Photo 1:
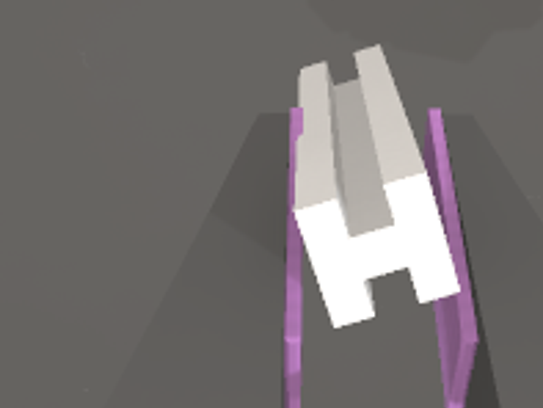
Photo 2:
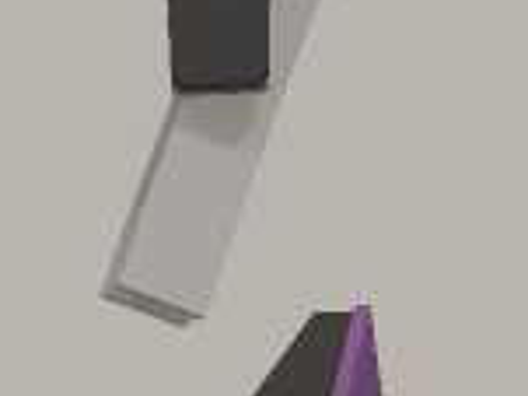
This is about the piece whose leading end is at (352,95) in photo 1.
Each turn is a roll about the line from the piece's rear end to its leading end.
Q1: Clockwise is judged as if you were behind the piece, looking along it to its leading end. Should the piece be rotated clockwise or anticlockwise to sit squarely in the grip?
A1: clockwise
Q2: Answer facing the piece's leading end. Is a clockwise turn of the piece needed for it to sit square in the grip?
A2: no
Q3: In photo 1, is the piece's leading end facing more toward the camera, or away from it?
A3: away
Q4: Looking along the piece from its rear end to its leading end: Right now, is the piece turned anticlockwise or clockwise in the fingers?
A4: anticlockwise
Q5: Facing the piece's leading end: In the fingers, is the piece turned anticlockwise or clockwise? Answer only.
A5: clockwise
